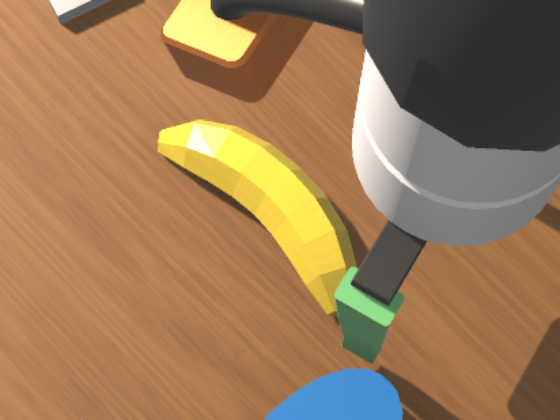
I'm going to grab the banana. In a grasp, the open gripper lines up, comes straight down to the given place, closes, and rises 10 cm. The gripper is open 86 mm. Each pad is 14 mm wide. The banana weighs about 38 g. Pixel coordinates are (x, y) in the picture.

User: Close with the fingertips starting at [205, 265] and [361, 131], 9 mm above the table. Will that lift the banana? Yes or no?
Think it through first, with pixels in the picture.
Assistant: Way in: clear.
The fingers overlap it by 15 mm from their tips.
Width at the pads: 27 mm
Once gripped, the pads press on it head-on.
Weight: about 38 g
Center of mass: [271, 198], 4 mm horizontally from the middle of where it's gripped
The pads can hold that.
Answer: Yes
